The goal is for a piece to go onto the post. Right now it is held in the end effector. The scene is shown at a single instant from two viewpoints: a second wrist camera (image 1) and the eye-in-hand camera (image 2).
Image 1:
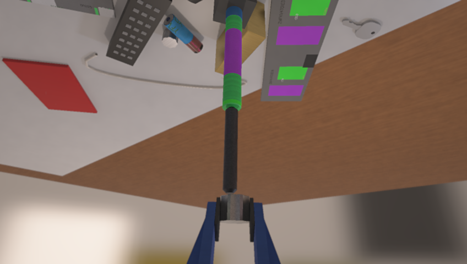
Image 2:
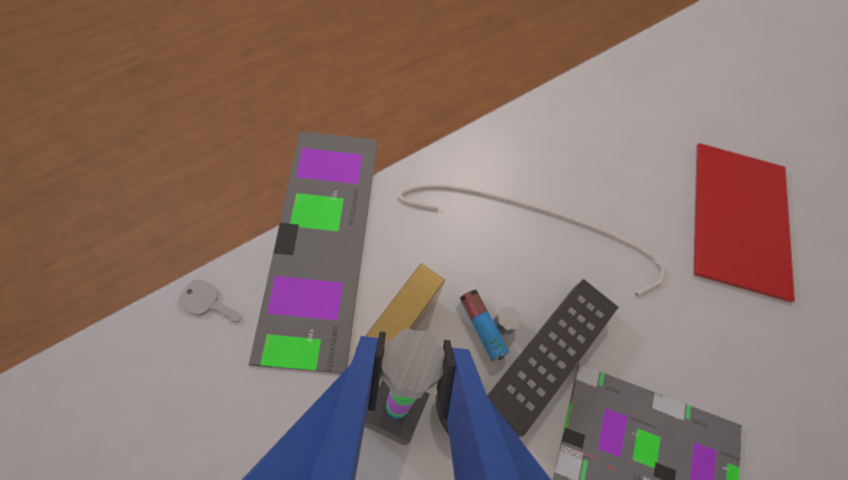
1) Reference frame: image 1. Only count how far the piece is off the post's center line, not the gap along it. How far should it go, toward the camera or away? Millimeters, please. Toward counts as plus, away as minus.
-6.2 mm
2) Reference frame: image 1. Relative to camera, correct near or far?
Far
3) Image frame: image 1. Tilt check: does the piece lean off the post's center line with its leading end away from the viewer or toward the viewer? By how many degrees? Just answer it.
0°
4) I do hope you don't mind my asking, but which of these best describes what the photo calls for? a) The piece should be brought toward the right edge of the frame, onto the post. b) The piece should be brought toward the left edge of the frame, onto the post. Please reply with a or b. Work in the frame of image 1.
b
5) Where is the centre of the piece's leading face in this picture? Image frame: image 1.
x=235, y=197
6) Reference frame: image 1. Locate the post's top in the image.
x=229, y=193
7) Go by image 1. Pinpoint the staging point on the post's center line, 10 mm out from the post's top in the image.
x=229, y=210
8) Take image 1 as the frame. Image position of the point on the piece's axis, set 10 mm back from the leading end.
x=234, y=215
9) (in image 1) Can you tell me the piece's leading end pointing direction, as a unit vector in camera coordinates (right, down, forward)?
[0.02, -0.91, 0.41]
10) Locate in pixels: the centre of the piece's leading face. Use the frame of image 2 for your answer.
x=409, y=368
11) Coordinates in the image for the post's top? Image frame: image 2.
x=421, y=351
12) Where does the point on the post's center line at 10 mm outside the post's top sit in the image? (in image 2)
x=424, y=344
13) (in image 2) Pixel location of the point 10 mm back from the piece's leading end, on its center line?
x=412, y=362
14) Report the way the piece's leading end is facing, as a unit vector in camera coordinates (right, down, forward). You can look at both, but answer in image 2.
[-0.10, 0.42, 0.90]
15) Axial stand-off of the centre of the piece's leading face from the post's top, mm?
3.4 mm
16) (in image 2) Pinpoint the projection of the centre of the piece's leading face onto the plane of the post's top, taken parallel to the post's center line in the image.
x=408, y=370
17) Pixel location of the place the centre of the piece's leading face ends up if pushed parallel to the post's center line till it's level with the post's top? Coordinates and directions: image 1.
x=235, y=191
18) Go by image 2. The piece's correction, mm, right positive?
3.8 mm
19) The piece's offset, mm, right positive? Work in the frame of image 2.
-3.8 mm
